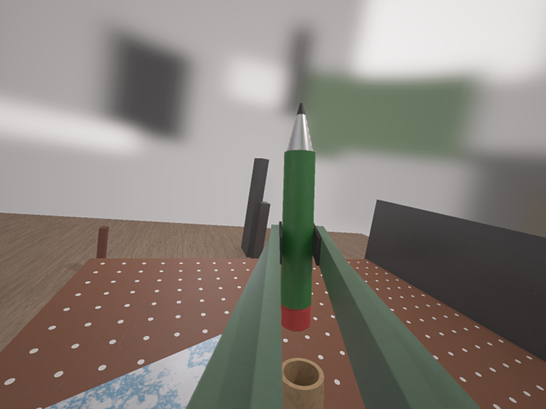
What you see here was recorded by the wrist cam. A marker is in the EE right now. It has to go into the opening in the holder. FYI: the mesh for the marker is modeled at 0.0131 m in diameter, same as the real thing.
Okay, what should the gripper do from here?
Tilt the marker's tail end 5° to the far side, pivoting on its leading end. Shift the marker 3 mm right and 2 mm to the far side. Then guide it straight in.
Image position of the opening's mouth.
(301, 372)
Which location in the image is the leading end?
(294, 323)
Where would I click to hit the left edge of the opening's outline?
(283, 370)
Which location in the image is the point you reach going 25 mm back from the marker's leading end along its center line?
(296, 263)
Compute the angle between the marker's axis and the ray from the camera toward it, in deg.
60
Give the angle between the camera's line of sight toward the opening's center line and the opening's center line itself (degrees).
57
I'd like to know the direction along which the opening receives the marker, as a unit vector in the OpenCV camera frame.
[-0.04, 1.00, -0.09]
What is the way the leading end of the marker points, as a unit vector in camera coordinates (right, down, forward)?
[-0.03, 1.00, -0.01]
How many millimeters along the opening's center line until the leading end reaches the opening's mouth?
20 mm
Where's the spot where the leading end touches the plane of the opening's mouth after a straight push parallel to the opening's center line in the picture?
(293, 374)
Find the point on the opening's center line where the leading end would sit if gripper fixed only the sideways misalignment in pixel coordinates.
(302, 322)
